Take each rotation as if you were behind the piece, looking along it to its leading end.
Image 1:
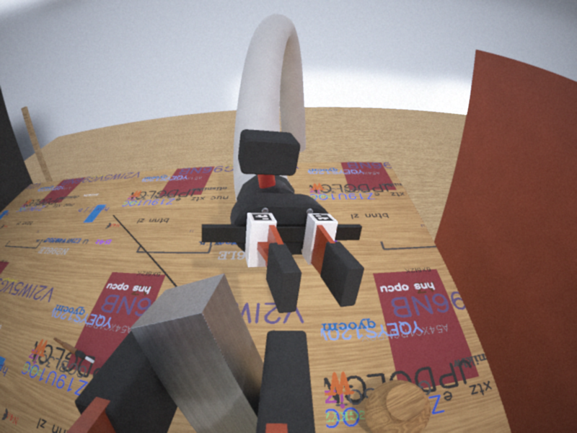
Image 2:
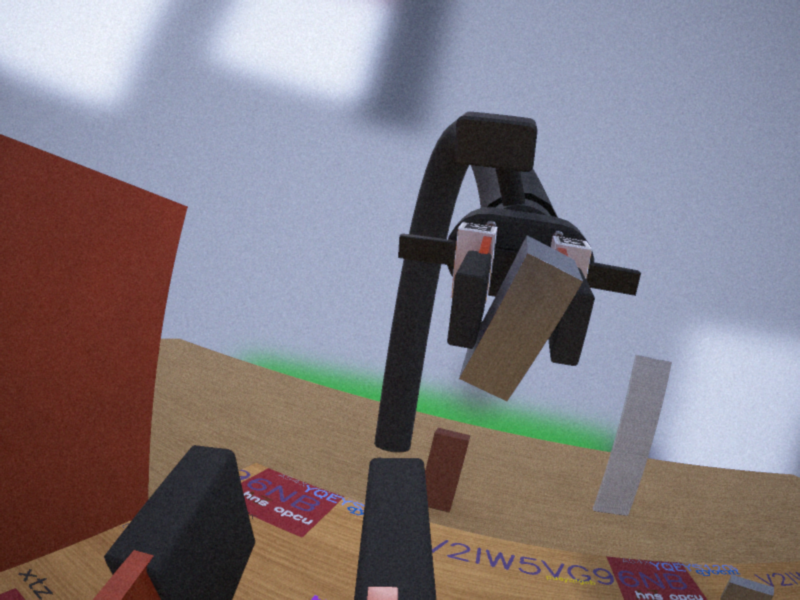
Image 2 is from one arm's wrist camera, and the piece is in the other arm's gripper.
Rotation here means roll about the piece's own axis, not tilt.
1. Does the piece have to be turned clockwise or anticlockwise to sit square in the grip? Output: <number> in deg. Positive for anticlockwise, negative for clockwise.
-18.0
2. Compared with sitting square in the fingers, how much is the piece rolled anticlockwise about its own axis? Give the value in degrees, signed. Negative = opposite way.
18.0
